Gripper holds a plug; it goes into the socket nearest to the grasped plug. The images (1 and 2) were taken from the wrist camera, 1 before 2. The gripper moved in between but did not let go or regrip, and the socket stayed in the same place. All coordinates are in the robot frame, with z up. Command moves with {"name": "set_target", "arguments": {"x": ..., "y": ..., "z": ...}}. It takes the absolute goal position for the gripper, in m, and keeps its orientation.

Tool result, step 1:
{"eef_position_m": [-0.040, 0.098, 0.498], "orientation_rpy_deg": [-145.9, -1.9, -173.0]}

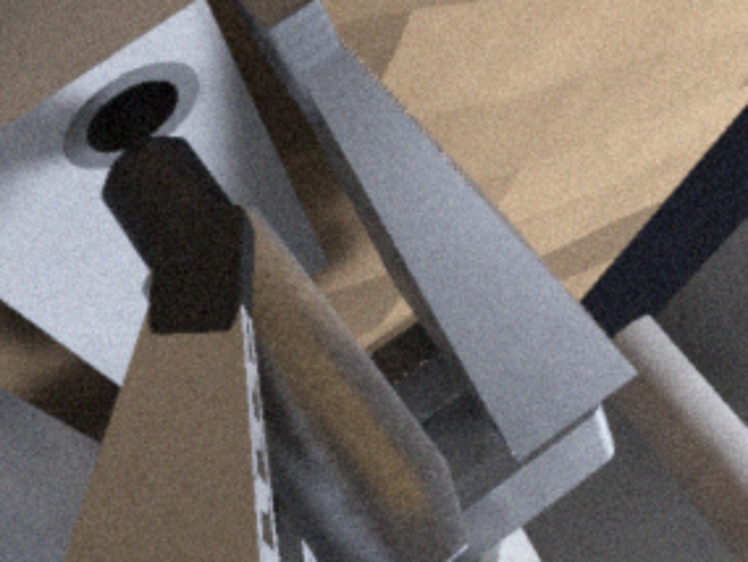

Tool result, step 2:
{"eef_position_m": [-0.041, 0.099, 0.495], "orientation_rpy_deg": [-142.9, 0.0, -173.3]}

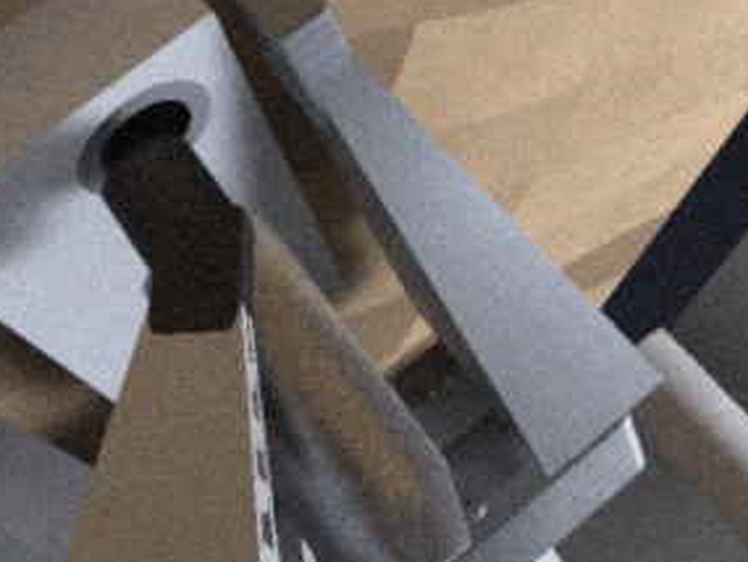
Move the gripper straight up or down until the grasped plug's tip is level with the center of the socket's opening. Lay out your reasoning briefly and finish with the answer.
Now at [-0.041, 0.099, 0.495]
Move by [0.000, 0.000, -0.002]
x: -0.041 + 0.000 = -0.041
y: 0.099 + 0.000 = 0.099
z: 0.495 - 0.002 = 0.493
=> {"name": "set_target", "arguments": {"x": -0.041, "y": 0.099, "z": 0.493}}
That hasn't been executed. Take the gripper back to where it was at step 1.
{"name": "set_target", "arguments": {"x": -0.040, "y": 0.098, "z": 0.498}}
